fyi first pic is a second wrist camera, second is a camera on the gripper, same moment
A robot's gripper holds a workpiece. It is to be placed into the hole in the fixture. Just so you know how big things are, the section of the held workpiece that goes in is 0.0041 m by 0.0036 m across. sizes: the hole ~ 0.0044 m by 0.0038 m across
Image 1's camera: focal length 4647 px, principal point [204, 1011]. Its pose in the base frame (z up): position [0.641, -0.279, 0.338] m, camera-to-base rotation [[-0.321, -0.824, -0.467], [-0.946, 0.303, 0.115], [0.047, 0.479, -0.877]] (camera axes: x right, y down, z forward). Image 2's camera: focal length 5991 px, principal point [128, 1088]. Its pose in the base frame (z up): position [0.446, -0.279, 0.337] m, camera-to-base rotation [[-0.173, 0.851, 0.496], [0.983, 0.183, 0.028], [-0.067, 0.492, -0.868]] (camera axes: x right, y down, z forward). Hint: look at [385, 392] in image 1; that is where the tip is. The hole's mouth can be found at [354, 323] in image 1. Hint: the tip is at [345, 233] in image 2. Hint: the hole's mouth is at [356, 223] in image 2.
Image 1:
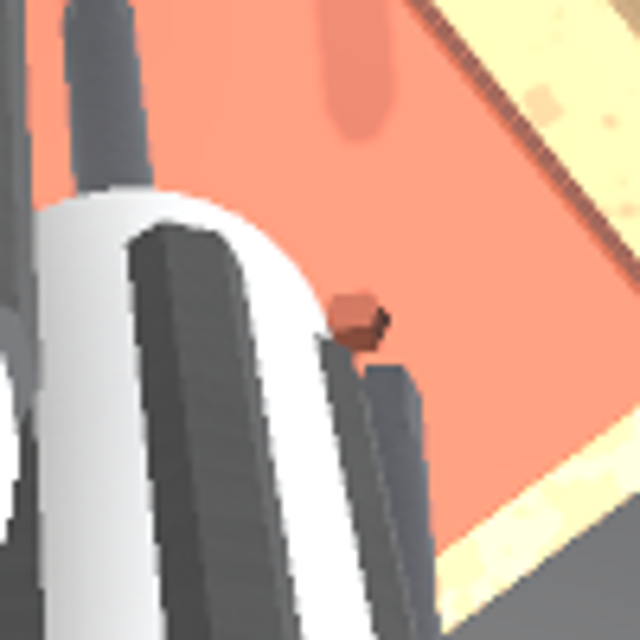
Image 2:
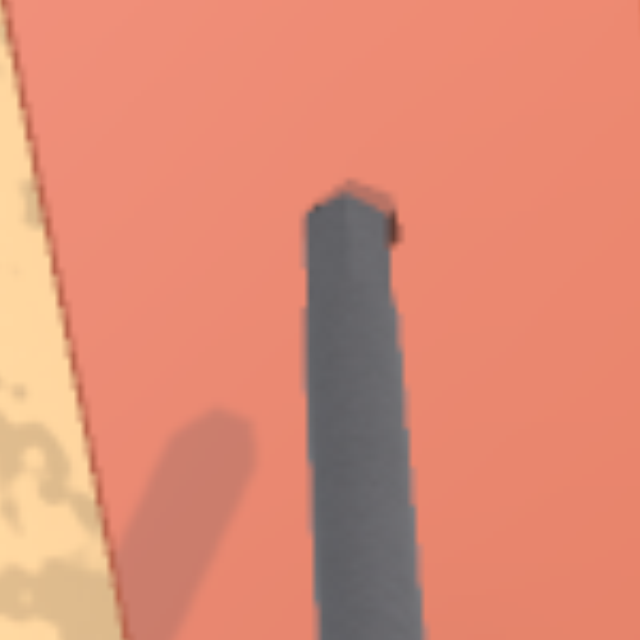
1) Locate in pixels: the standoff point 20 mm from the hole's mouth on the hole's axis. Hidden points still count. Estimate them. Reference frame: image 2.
[340, 398]

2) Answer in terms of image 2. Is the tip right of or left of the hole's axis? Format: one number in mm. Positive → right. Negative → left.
-0.4

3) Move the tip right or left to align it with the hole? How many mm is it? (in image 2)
Right, 0.4 mm

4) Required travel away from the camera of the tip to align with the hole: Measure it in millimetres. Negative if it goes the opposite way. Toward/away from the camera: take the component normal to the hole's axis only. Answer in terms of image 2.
2.1

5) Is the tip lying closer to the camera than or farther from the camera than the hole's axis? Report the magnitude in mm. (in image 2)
Closer, 2.1 mm

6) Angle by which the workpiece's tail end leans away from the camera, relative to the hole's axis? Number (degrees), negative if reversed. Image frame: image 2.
0

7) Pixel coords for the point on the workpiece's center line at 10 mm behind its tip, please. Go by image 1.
[389, 461]

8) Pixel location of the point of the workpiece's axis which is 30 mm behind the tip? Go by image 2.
[363, 518]

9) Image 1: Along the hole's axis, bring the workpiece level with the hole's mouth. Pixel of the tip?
[375, 351]

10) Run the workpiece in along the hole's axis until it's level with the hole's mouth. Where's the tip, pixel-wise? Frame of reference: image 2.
[350, 179]

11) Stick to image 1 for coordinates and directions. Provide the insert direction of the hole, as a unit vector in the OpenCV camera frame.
[-0.05, -0.48, 0.88]

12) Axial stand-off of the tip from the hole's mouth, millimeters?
6.6 mm

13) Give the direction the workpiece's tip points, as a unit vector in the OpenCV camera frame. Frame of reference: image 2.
[0.01, -0.50, 0.87]

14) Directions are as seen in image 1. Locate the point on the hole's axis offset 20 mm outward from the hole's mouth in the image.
[382, 452]

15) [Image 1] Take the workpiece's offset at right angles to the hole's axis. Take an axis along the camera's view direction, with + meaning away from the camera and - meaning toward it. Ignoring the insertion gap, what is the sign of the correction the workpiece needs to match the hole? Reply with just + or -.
-

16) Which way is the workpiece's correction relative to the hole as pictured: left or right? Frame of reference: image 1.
Left
